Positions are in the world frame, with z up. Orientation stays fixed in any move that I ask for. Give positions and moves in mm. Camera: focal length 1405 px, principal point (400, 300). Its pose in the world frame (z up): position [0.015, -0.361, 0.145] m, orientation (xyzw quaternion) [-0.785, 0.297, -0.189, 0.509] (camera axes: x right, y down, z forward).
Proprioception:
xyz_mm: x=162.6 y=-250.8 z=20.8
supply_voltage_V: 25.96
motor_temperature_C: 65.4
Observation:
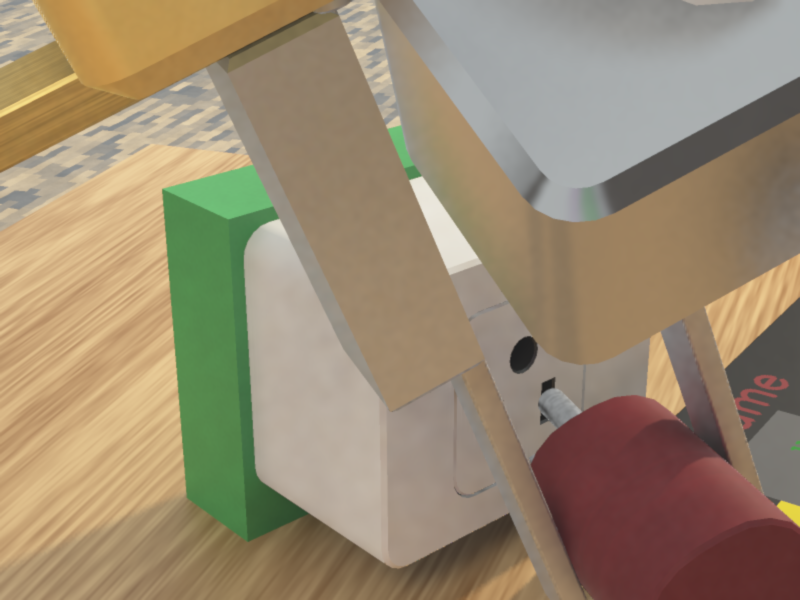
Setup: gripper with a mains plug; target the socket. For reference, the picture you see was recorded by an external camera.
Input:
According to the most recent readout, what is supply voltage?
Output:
25.96 V
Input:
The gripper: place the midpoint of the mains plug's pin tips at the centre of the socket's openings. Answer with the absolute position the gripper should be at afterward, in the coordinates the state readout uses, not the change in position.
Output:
x=162.3 y=-242.3 z=25.2
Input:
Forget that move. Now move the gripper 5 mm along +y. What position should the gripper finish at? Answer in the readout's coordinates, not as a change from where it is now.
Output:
x=162.6 y=-245.8 z=20.8
